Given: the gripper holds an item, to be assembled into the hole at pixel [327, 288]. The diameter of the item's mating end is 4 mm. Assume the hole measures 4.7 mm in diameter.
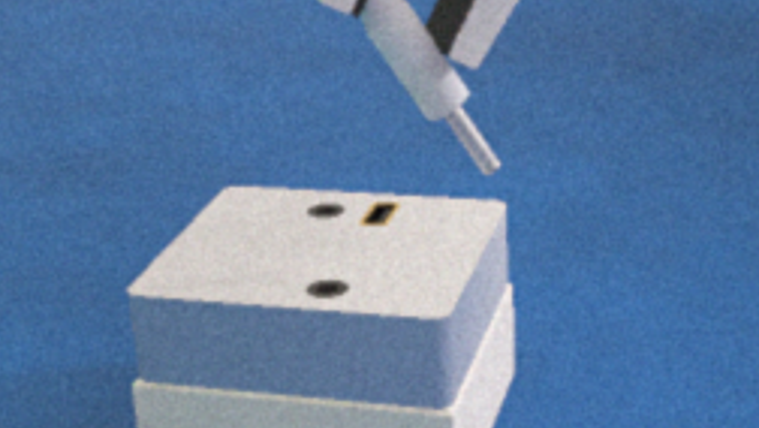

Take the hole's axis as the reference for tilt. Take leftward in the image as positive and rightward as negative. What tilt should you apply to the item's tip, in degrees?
31°

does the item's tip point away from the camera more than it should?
yes

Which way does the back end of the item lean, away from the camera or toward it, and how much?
Toward the camera, 5 degrees.

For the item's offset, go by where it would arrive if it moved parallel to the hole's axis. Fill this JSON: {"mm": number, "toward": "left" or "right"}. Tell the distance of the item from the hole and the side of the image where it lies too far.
{"mm": 36, "toward": "right"}

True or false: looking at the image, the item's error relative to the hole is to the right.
True

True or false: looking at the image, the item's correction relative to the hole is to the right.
False

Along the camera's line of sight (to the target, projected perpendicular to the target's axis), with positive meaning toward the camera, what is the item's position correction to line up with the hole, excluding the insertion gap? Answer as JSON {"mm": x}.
{"mm": 12}
